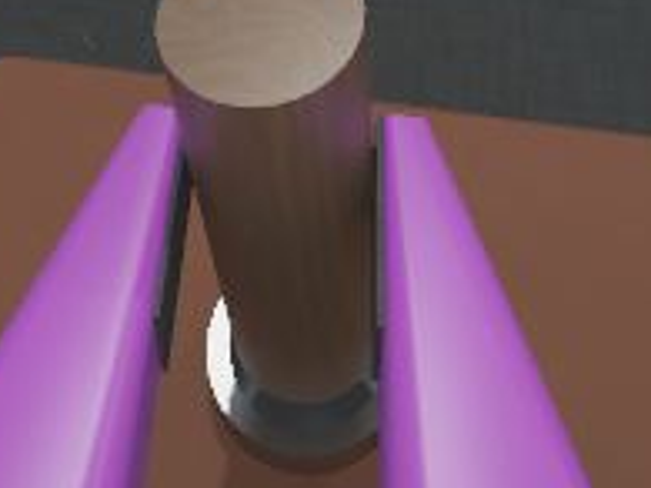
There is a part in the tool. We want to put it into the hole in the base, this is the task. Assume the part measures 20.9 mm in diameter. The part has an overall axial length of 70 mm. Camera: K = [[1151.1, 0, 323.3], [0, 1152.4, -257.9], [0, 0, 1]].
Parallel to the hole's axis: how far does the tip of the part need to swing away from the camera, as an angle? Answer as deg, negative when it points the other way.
-1
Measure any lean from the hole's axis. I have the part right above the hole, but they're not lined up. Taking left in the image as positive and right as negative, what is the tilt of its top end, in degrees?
2°
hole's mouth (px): (309,343)
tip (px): (307,322)
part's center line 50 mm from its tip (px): (277,124)
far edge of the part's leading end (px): (303,248)
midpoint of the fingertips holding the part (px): (284,137)
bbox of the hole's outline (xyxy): [229, 264, 388, 430]
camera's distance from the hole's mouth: 18.5 cm
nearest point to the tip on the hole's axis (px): (308,322)
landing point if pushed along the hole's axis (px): (309,343)
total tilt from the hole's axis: 3°
